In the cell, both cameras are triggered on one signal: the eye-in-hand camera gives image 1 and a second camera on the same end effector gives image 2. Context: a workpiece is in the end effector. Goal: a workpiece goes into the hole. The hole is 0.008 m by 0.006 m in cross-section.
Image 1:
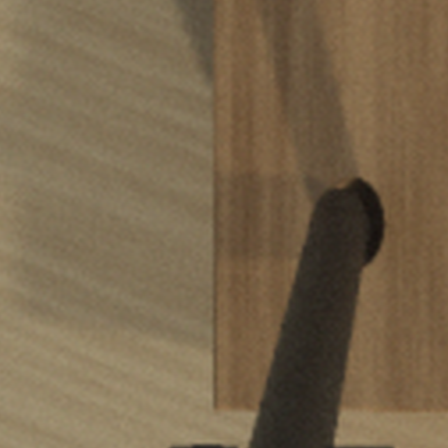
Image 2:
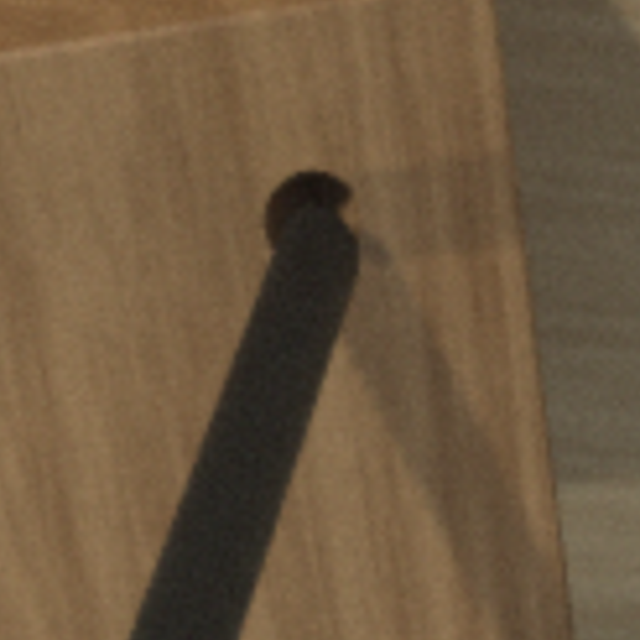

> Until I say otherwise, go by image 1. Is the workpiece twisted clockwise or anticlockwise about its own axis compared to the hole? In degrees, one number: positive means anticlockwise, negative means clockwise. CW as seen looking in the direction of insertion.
-3
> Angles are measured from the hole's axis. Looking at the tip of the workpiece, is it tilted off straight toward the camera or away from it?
Away
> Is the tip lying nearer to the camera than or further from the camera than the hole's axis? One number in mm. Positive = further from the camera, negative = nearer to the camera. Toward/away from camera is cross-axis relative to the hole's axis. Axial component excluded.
0.1
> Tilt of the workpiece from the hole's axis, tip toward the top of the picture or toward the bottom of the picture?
Up
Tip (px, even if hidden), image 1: [339, 228]
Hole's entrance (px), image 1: [351, 223]
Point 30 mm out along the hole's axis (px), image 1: [235, 249]
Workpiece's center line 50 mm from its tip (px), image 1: [301, 403]
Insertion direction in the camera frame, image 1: [0.22, 0.13, 0.97]
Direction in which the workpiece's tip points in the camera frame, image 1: [-0.02, -0.02, 1.00]
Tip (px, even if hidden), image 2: [319, 252]
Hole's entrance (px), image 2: [313, 222]
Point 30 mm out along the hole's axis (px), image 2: [365, 548]
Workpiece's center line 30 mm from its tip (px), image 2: [222, 530]
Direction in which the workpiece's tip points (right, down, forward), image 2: [0.00, -0.40, 0.92]
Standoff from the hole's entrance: 3.3 mm
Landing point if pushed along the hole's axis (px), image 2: [314, 220]
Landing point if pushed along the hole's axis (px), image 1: [350, 225]
